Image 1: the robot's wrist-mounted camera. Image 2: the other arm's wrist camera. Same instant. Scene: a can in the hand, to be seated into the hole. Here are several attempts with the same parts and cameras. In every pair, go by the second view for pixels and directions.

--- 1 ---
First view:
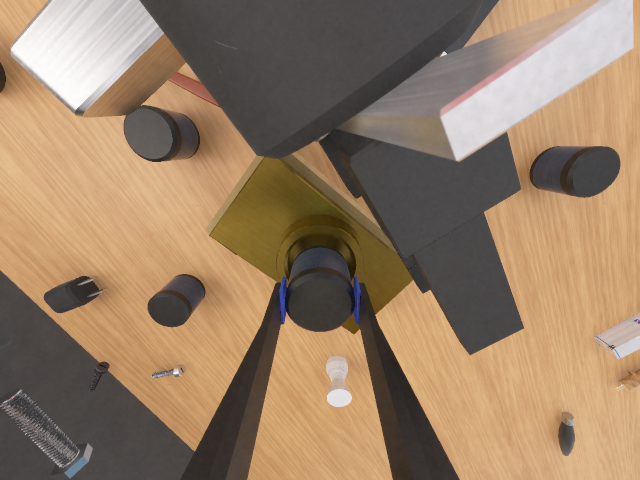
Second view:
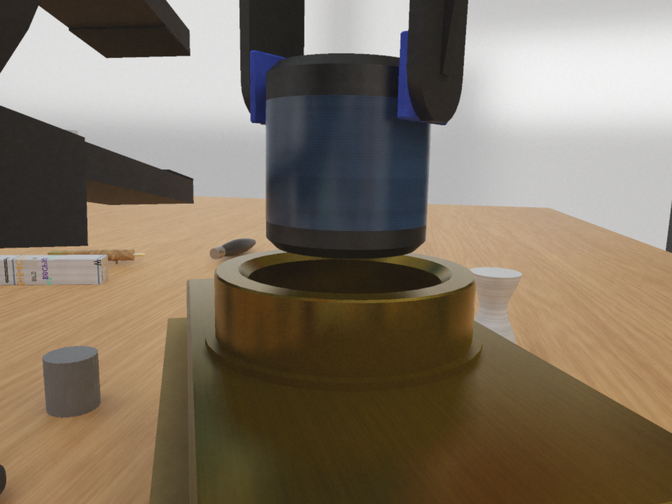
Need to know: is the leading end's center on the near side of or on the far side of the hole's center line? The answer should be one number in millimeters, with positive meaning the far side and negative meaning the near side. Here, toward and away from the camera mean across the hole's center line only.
0.0

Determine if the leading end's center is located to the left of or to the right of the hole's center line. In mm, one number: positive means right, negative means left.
0.0

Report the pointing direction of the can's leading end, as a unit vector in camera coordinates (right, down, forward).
[-0.02, 0.99, 0.17]

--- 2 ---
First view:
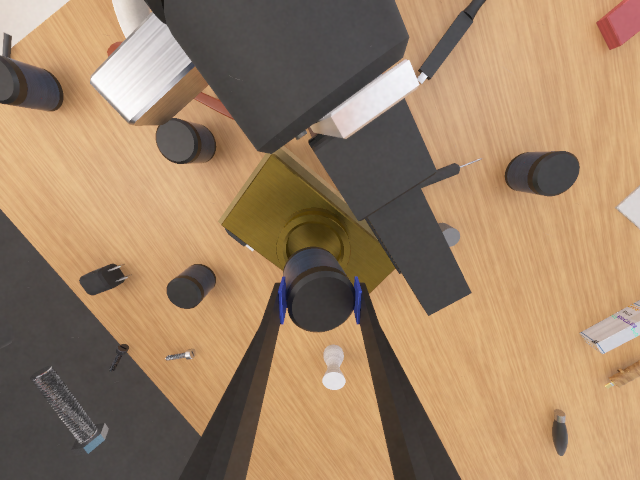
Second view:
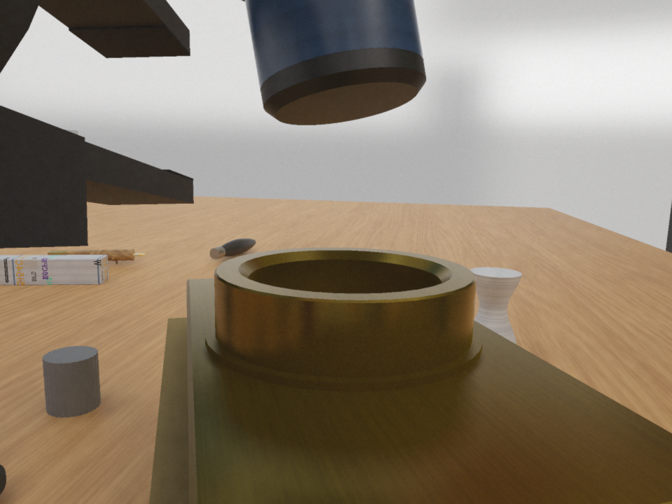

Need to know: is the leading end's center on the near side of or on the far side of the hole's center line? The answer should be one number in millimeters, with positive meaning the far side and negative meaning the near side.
0.8

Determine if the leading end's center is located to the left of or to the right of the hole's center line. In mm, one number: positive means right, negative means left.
-0.5

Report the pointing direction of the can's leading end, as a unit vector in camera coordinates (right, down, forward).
[0.17, 0.99, 0.02]

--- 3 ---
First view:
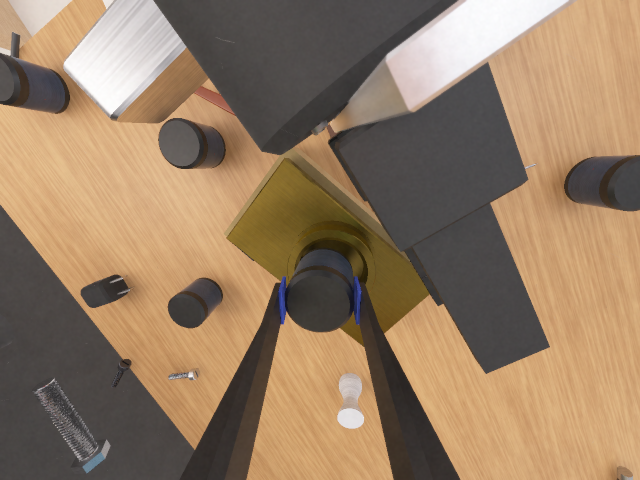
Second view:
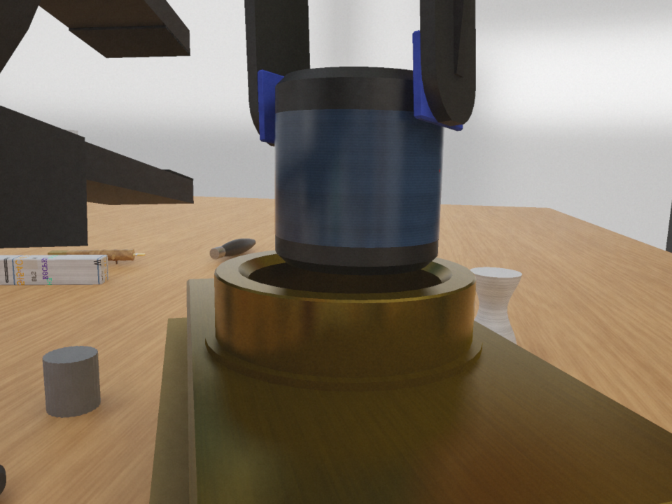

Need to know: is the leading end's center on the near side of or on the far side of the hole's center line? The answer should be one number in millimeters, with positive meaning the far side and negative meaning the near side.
-2.4

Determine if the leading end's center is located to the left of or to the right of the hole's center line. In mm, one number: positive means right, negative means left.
2.3

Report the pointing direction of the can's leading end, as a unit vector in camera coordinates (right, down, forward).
[-0.02, 0.99, 0.17]

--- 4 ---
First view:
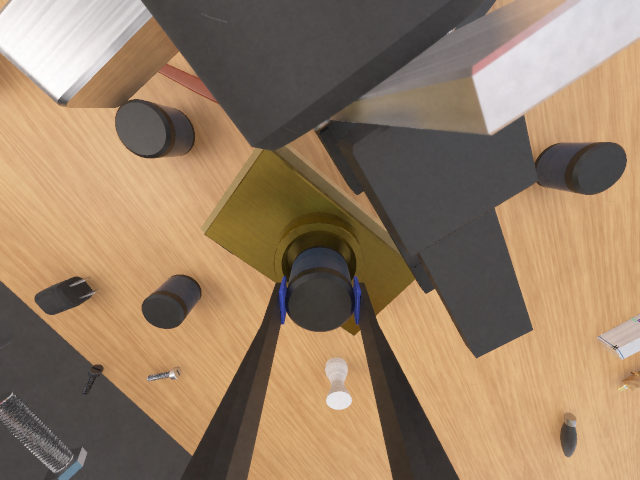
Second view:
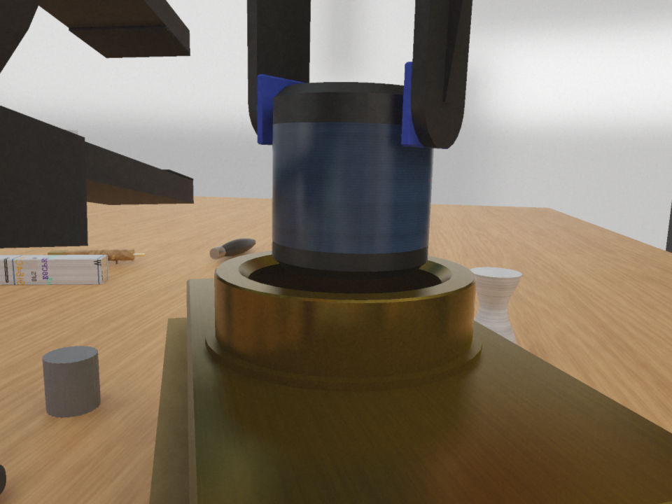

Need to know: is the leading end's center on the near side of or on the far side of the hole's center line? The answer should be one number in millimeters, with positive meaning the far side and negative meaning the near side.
2.3

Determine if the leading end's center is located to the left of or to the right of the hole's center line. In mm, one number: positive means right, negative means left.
0.9

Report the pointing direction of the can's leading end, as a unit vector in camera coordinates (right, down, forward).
[-0.03, 0.98, 0.17]

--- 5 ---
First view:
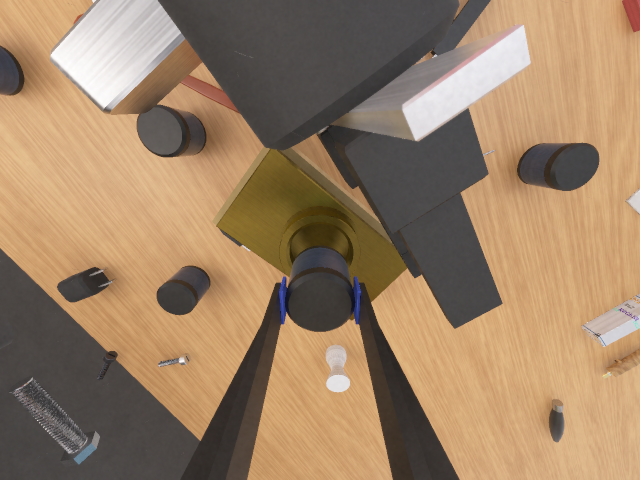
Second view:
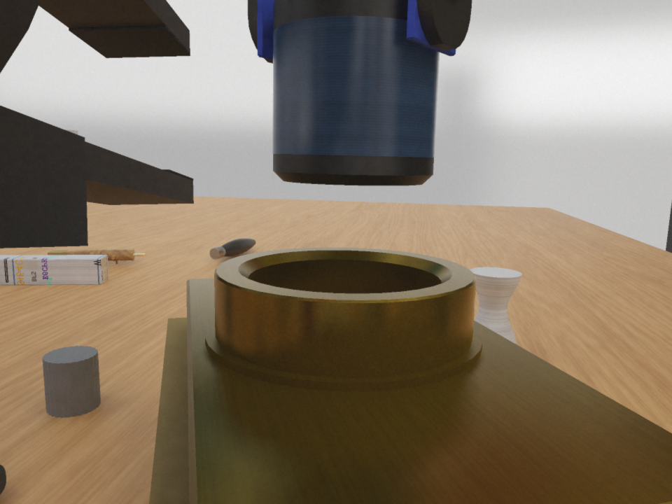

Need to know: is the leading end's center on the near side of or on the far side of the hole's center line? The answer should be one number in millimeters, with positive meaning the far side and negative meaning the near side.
1.9

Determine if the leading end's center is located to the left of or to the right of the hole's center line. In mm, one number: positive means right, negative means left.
1.2

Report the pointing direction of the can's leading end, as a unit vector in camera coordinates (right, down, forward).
[-0.02, 0.99, 0.17]

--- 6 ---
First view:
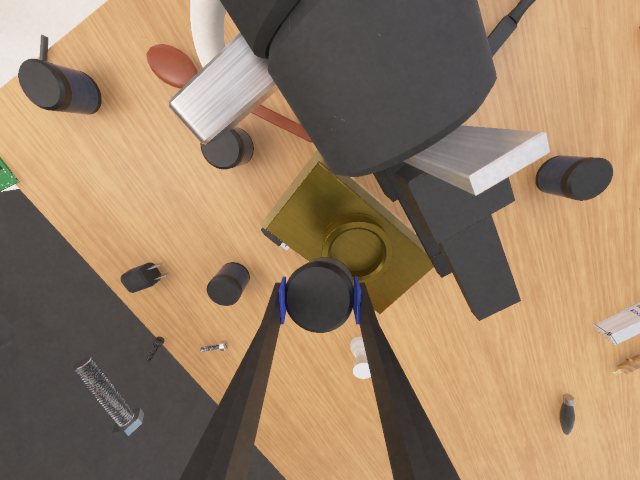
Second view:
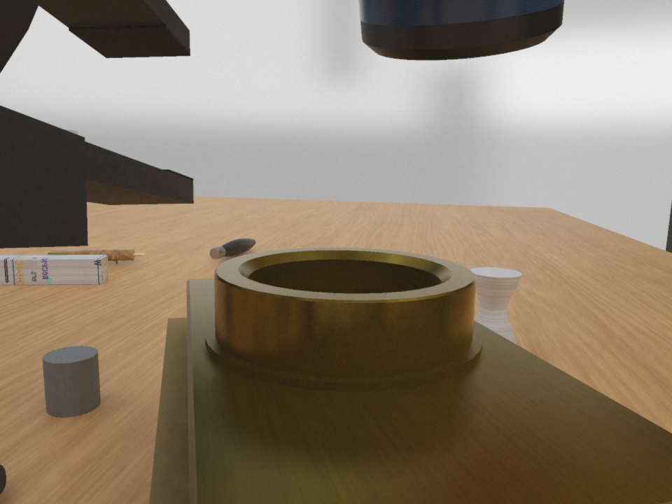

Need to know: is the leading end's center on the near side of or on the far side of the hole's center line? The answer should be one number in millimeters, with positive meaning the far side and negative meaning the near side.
-11.8

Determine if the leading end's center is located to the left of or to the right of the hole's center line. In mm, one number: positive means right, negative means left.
19.7

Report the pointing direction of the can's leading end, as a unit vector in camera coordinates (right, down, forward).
[0.11, 0.86, 0.50]
